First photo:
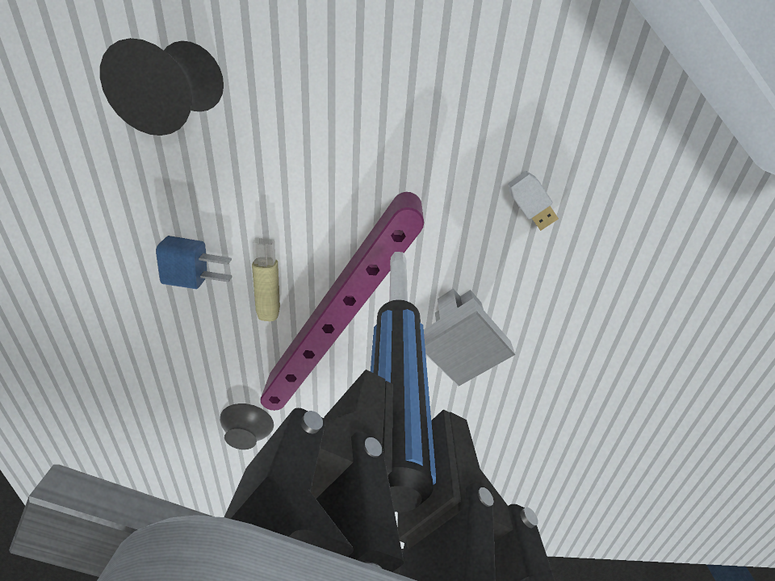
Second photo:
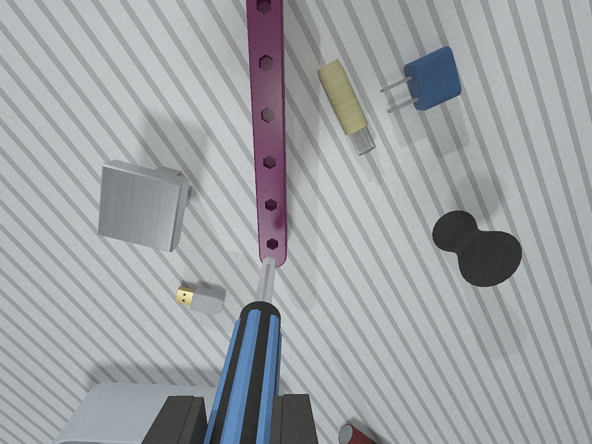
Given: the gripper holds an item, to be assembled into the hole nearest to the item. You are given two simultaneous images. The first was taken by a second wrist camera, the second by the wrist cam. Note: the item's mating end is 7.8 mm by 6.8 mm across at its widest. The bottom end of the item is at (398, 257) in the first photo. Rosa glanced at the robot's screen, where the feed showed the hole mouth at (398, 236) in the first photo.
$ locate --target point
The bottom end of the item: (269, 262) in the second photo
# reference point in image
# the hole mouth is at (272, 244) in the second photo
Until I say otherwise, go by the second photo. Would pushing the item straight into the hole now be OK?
Yes. It's lined up and straight, so push it straight in.
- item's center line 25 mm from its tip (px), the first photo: (398, 283)
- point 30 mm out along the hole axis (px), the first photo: (398, 261)
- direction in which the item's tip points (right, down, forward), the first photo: [0.01, -0.54, 0.84]
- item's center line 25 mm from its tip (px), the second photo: (265, 285)
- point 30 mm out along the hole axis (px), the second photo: (268, 266)
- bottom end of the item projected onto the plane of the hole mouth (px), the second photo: (272, 244)
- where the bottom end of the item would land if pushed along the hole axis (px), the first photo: (398, 236)
